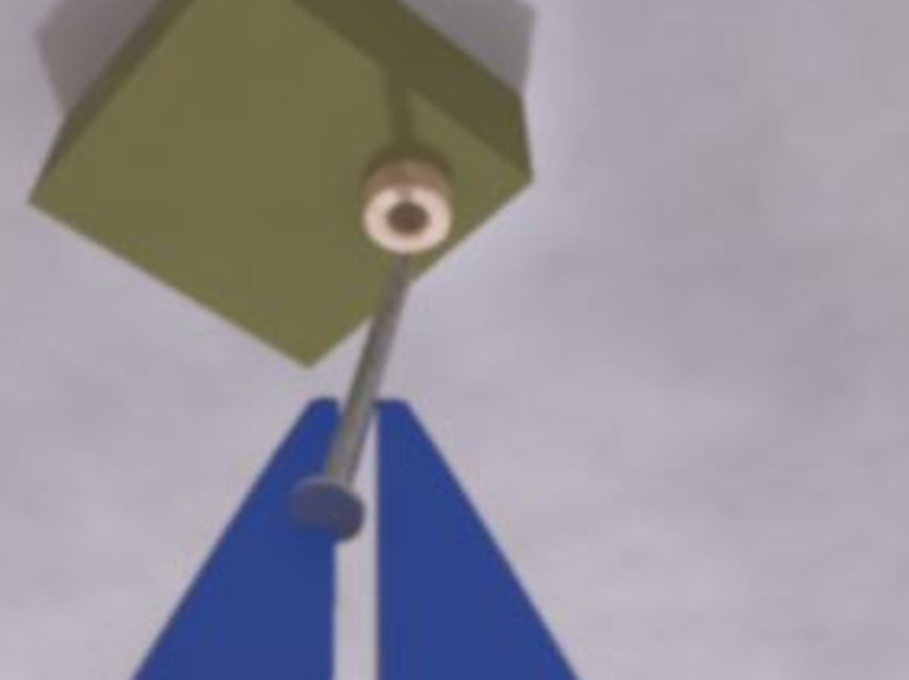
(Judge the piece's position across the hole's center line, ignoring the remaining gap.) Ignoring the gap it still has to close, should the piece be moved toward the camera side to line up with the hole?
Yes

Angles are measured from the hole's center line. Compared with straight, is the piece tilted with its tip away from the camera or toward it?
It's tilted with its tip away from the camera.

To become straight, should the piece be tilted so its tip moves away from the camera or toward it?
It should be tilted so its tip moves toward the camera.

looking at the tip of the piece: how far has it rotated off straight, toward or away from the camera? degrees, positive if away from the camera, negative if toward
+14°

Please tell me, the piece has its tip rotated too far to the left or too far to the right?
Too far to the right.

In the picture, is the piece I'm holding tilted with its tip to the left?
No

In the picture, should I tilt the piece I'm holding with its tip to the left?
Yes
